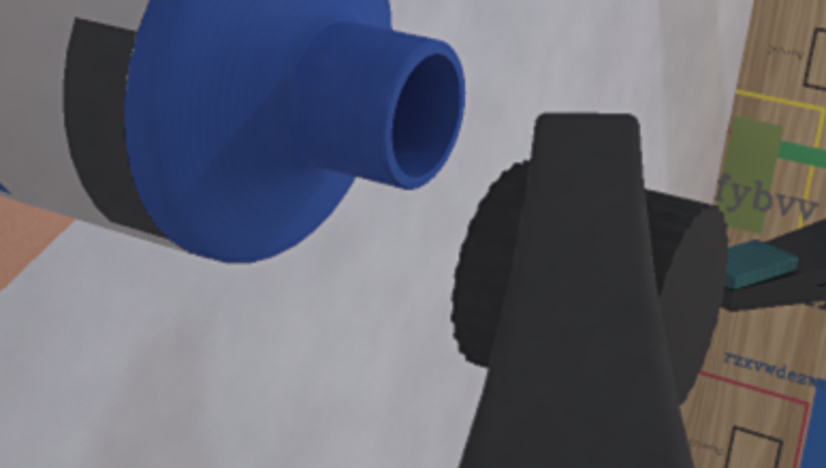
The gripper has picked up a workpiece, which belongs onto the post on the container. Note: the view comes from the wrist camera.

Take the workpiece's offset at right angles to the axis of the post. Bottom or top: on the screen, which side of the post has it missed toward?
bottom

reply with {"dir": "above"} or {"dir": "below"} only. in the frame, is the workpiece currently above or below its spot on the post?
{"dir": "below"}

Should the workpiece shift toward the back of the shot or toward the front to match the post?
Toward the back

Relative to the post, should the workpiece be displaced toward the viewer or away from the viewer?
Away from the viewer

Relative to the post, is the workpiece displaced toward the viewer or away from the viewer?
Toward the viewer
